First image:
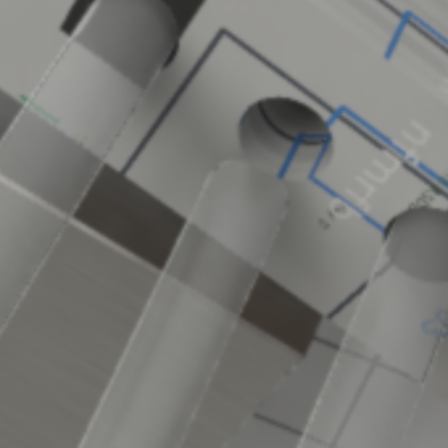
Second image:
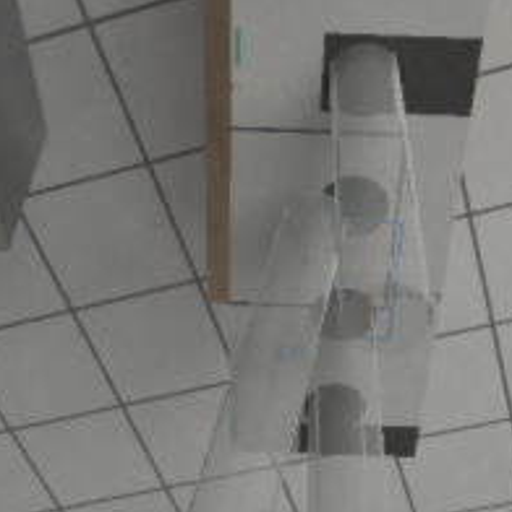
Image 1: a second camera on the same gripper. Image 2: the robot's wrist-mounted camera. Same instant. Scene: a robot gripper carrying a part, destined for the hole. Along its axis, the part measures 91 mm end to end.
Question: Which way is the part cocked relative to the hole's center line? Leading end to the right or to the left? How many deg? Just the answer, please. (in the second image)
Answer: Right, 10 deg

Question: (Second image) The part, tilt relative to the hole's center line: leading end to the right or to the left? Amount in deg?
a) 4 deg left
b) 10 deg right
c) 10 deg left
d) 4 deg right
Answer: b

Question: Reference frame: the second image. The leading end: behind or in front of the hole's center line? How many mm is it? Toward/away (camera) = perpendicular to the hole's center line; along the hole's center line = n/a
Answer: In front, 0.5 mm

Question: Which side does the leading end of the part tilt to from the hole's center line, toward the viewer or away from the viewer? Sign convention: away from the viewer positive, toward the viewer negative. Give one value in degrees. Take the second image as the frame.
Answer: -3

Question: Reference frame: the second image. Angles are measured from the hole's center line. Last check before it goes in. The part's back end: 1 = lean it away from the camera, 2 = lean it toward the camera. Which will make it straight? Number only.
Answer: 2

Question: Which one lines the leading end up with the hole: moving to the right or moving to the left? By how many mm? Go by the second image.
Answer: Right, 5.1 mm

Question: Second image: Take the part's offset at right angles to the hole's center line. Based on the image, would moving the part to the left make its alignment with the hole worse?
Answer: Yes

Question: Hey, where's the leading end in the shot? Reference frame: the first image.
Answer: [251, 186]

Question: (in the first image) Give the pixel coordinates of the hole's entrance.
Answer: [285, 140]

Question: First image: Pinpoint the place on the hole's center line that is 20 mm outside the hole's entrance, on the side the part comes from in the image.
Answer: [216, 276]

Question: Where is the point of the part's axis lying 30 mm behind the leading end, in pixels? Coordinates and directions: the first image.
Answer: [138, 428]

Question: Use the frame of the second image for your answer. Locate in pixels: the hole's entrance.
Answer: [353, 207]

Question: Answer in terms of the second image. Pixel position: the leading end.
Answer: [316, 216]

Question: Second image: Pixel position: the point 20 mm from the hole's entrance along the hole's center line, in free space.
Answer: [358, 292]

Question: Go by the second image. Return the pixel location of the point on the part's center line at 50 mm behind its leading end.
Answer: [238, 487]

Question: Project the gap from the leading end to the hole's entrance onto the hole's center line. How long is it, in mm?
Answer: 2.6 mm

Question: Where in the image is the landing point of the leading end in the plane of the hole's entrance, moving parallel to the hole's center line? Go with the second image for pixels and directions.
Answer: [316, 206]

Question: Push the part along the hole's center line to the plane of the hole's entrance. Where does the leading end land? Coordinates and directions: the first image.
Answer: [259, 170]

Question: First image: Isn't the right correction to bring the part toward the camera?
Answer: Yes

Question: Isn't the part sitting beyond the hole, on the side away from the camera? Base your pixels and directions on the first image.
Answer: Yes
